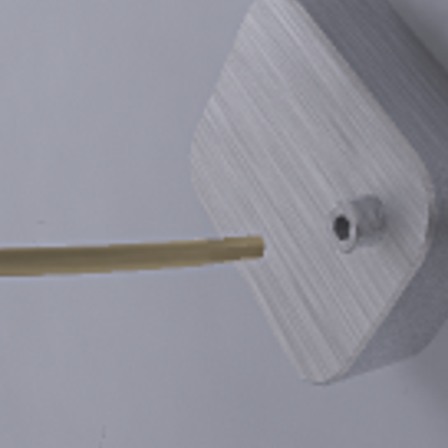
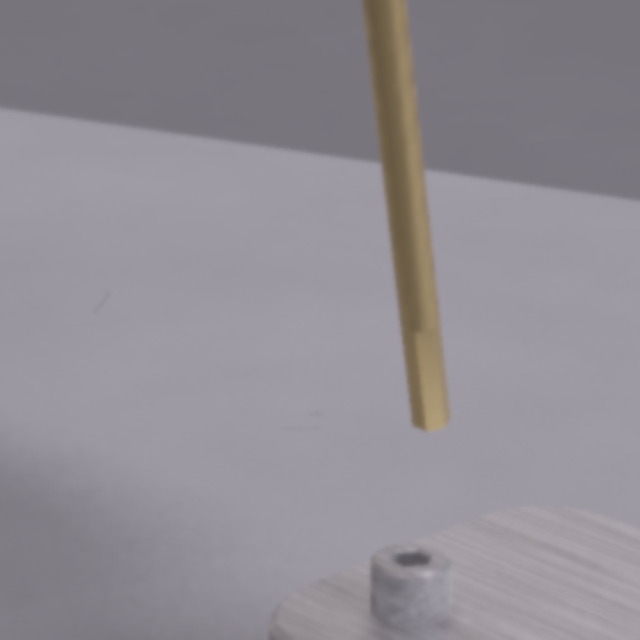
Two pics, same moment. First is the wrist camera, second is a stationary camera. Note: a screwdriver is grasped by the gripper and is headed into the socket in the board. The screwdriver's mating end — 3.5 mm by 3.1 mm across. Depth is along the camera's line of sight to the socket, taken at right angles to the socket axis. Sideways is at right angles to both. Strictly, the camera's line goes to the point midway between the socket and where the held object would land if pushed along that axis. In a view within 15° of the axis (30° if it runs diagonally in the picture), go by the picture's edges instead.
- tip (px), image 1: (258, 247)
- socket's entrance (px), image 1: (341, 228)
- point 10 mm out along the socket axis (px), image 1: (284, 242)
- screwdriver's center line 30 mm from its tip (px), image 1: (75, 260)
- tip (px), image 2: (431, 423)
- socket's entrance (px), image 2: (410, 557)
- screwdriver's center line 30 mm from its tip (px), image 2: (395, 106)
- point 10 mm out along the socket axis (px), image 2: (412, 456)
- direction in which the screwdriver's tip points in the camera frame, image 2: [0.15, 0.83, 0.53]
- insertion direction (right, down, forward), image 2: [0.03, 0.90, 0.44]
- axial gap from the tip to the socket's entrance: 13.1 mm
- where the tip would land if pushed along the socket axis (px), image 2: (429, 557)
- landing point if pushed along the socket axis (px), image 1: (333, 229)
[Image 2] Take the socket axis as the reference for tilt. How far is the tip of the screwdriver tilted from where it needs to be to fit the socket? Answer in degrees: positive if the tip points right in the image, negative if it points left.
+6°
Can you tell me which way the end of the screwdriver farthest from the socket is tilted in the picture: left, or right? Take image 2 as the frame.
Left
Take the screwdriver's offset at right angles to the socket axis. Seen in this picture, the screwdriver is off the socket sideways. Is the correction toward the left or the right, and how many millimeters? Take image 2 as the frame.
Toward the left, 1.7 mm
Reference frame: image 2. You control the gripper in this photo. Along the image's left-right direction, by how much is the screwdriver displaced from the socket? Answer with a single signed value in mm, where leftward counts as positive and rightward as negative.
-1.7 mm
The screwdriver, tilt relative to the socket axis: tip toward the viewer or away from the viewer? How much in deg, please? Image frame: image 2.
away, 7°
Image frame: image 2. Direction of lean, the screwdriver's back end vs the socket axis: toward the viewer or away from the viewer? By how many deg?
toward, 7°
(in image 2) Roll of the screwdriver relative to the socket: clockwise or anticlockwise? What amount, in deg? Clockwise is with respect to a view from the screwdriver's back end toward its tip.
0°
